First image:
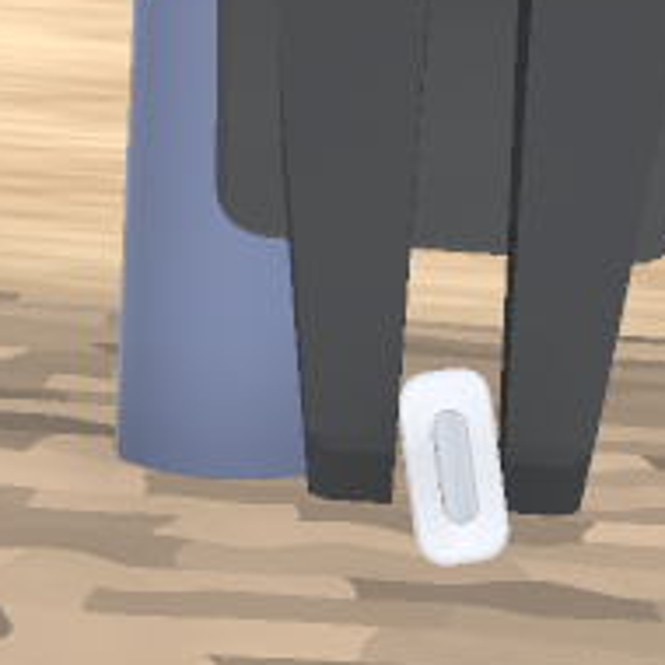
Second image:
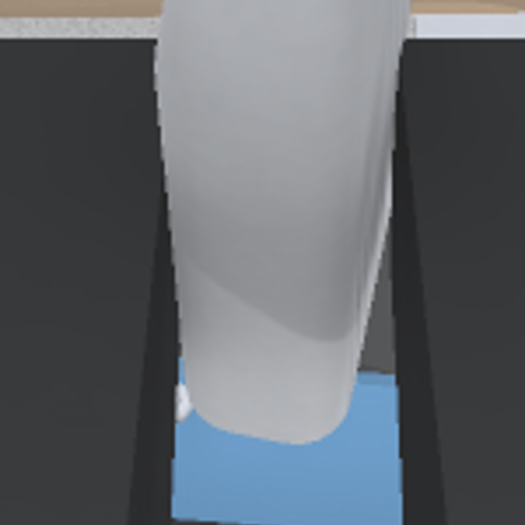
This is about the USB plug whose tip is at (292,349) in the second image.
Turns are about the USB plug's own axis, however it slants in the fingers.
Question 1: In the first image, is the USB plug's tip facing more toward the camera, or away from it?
Toward
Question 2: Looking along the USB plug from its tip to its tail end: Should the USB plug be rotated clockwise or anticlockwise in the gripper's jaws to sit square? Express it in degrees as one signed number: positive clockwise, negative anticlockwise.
12
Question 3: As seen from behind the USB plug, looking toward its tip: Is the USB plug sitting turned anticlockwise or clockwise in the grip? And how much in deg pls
12 deg clockwise
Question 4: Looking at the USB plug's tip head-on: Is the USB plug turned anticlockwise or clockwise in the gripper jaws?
Anticlockwise
